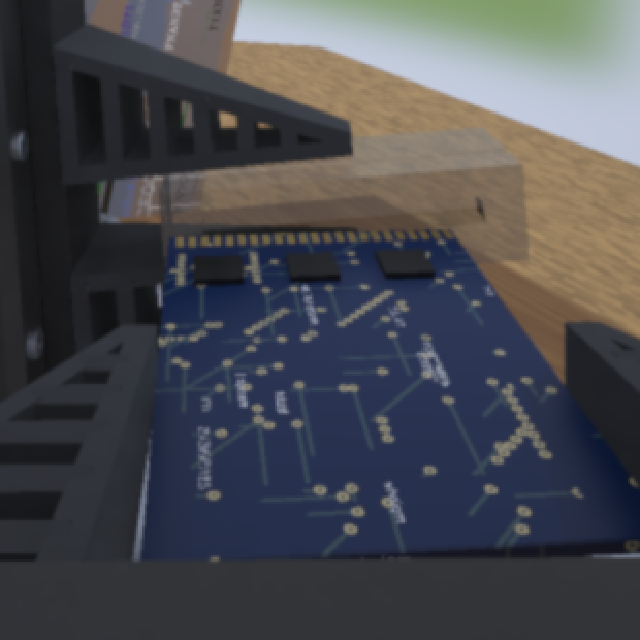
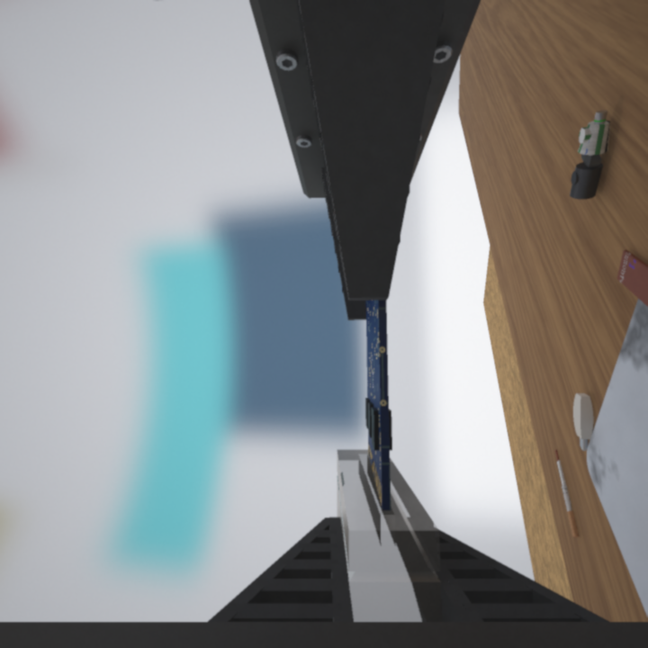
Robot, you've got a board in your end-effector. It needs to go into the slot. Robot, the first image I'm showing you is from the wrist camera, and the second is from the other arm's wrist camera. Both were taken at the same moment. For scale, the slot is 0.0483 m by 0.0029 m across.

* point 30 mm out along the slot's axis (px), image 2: (370, 362)
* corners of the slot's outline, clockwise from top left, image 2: (358, 454), (367, 454), (394, 515), (380, 515)
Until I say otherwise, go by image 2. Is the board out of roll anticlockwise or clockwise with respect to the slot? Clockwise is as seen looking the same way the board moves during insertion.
clockwise
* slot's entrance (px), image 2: (372, 477)
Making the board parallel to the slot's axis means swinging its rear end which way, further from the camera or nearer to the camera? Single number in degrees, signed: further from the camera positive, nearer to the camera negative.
-2
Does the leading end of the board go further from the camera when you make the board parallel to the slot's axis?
yes
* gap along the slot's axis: 0.0022 m
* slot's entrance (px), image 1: (345, 226)
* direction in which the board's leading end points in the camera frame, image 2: [0.00, 0.99, -0.12]
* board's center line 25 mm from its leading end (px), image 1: (333, 312)
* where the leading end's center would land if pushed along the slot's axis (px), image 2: (376, 485)
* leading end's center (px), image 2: (376, 475)
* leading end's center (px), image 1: (310, 237)
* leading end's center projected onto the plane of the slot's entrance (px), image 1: (309, 232)
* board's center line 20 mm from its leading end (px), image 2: (375, 393)
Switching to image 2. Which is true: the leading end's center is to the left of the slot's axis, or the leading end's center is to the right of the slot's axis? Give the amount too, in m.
0.0012 m right
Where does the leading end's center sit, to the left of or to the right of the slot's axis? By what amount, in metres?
0.0012 m right
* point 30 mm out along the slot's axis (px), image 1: (377, 316)
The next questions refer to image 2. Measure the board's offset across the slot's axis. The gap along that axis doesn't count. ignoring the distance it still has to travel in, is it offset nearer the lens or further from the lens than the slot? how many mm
nearer the lens, 6.1 mm
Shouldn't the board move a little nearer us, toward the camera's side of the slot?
No
